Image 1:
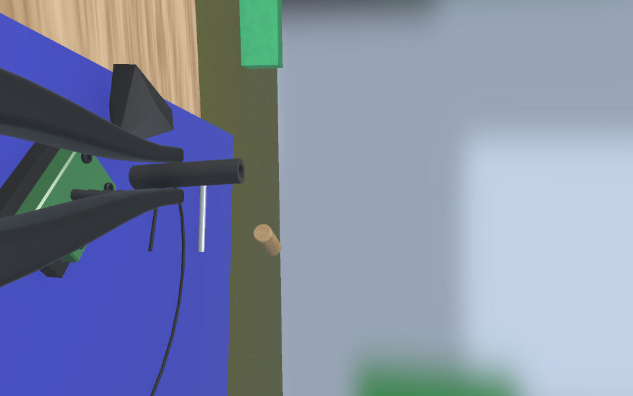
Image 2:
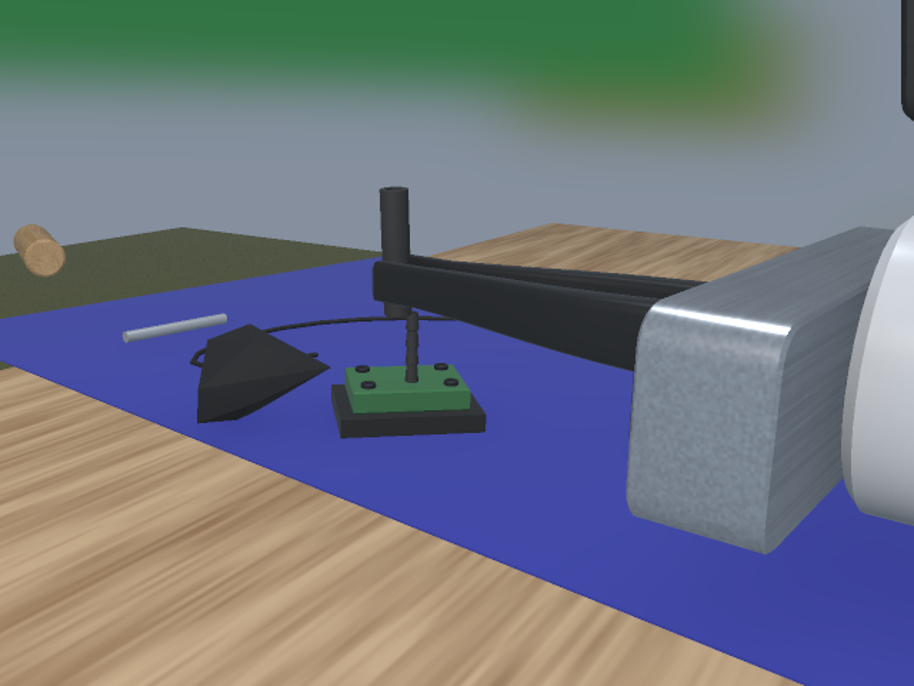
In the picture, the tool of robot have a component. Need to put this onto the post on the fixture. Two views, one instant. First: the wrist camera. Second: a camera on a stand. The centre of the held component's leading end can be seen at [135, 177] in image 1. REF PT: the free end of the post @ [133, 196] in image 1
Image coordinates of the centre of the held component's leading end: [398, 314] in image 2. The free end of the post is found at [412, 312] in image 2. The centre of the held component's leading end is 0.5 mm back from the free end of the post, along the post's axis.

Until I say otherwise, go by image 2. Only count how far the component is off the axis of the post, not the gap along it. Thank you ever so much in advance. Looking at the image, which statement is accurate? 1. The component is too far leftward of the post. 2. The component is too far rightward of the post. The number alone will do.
1
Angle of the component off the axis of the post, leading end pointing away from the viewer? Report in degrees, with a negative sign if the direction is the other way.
3
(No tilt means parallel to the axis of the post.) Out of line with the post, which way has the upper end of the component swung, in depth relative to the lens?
Toward the lens
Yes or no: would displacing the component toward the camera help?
No
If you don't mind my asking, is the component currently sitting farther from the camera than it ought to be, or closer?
closer
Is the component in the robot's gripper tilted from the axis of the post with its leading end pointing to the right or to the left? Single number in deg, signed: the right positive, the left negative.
2
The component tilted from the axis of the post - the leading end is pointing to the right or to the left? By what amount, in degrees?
2° right
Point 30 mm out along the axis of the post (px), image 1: [210, 197]
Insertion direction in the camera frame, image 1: [-0.99, -0.02, 0.12]
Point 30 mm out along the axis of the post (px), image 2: [414, 221]
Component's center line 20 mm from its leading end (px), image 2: [396, 254]
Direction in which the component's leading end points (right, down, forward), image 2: [0.01, 0.95, 0.31]
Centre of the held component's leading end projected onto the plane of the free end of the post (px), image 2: [398, 315]
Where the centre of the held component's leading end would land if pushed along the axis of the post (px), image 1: [134, 177]
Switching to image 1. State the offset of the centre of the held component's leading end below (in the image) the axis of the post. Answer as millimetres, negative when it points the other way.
-6.9
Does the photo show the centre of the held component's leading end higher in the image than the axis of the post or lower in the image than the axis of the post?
Higher
